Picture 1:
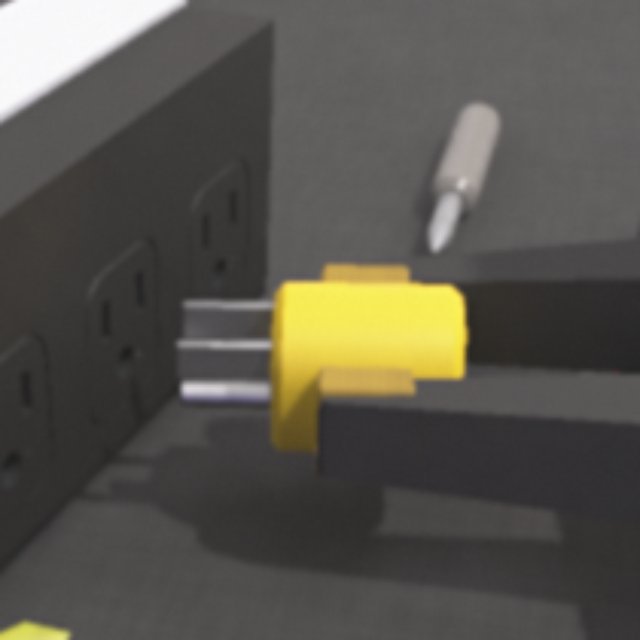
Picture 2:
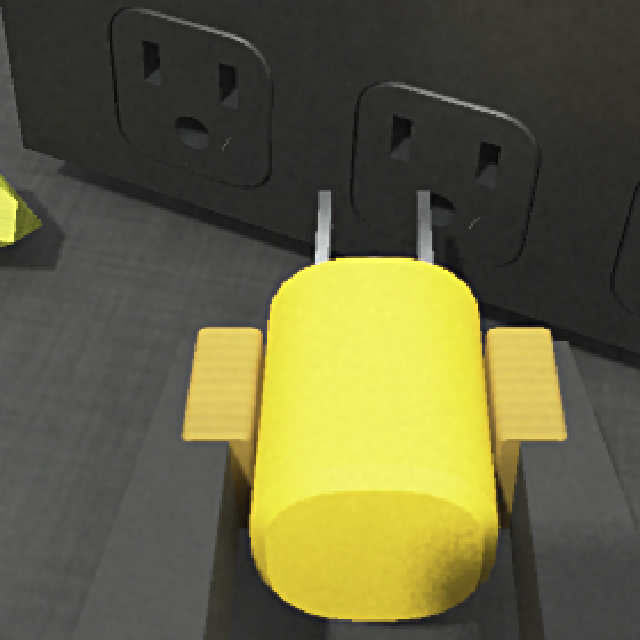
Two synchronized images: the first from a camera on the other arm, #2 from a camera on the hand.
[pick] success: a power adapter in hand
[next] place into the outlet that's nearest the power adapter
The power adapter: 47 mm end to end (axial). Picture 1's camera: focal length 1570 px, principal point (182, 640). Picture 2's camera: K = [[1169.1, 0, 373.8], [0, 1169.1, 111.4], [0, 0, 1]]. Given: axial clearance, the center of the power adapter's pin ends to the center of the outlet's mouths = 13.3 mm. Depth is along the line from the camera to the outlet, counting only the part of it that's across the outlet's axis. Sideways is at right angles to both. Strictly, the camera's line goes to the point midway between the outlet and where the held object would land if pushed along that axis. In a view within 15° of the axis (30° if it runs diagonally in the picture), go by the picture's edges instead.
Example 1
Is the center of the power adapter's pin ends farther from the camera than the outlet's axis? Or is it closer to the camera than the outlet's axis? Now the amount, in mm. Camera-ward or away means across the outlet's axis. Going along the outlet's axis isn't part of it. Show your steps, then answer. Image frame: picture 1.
Picture 1: tip at (180, 365), outlet at (124, 332)
Picture 2: tip at (374, 235), outlet at (440, 179)
Let g be the gap along the axis, d the offset away from picture 1's camera, and s the offset downward in picture 1
s ≈ 3.3 mm
In picture 1 it looks 10.6 mm out along the axis: 0.9 g + 0.43 d = 10.6
In picture 2 it looks -4.2 mm across the axis (right is positive): 0.96 d - 0.27 s = -4.2
Solving: g = 13.4 mm, d = -3.4 mm
Answer: Closer, 3.4 mm
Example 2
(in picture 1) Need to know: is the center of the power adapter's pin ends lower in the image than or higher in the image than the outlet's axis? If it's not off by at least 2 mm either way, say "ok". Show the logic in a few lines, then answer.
Tip at (180, 365), outlet at (124, 332)
Gap along the axis ≈ 13.3 mm
Pushed straight in, it lands at (112, 348)
Its miss has a component of 18.7 px down in the image
Scale that way ≈ 5.74 px/mm
Offset = 18.7 / 5.74 = 3.3 mm
Answer: Lower
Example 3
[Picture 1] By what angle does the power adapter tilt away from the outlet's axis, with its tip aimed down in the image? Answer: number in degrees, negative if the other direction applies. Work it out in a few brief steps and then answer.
Tip at (180, 365)
30 mm back along its center line: (354, 369)
If it were straight, that would be at (341, 403)
The difference has a component of 36.2 px up in the image
At about 6.01 px/mm, that's 36.2 / 6.01 = 6.0 mm
Its rear end leans asin(6.0 / 30) = 12° that way, so its tip points down in the image
Answer: 12
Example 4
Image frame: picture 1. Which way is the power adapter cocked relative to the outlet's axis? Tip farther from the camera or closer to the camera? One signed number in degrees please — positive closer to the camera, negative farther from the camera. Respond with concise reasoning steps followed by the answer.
If it were straight, the power adapter would be seen about 67° from end-on
It's seen about 85° from end-on
Its rear end leans 85 - 67 = 18° farther from the camera, so its tip points closer to the camera
Answer: 18
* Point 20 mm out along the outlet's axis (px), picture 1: (226, 356)
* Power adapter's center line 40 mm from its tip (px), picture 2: (374, 496)
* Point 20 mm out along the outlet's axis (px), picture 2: (389, 273)
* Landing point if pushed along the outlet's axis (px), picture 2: (408, 175)
